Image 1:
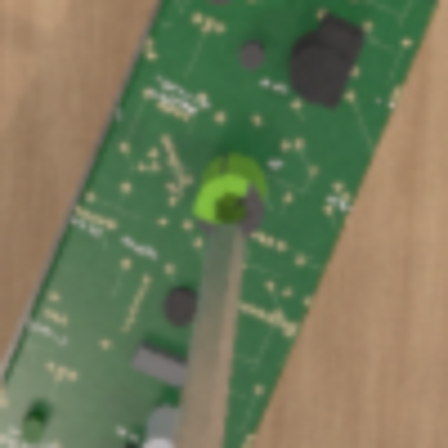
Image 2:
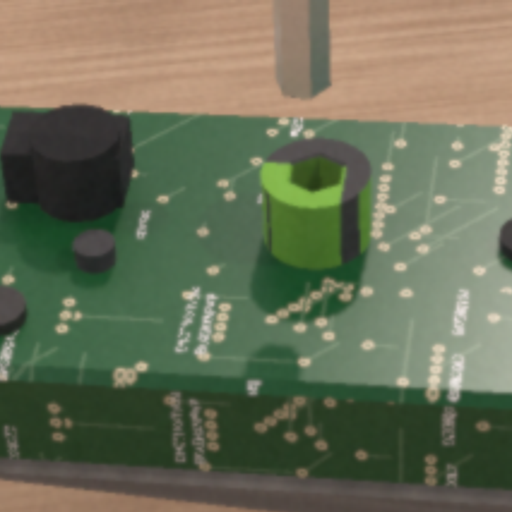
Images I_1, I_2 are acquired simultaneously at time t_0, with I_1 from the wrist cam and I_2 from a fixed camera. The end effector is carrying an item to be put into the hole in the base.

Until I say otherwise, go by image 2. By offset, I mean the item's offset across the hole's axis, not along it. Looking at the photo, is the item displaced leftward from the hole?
Yes
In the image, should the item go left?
No
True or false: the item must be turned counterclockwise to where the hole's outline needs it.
False
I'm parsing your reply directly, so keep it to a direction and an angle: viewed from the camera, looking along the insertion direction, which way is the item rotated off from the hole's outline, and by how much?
counterclockwise 23°
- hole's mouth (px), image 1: [229, 209]
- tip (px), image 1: [227, 237]
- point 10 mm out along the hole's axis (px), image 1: [223, 250]
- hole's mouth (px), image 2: [316, 172]
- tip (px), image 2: [303, 85]
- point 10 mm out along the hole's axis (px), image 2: [313, 69]
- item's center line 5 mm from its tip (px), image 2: [301, 31]
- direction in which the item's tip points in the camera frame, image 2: [0.08, 0.64, 0.77]
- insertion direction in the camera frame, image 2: [0.08, 0.64, 0.77]
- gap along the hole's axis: 8.4 mm
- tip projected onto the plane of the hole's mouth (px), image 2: [306, 171]
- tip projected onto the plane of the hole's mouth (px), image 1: [232, 204]
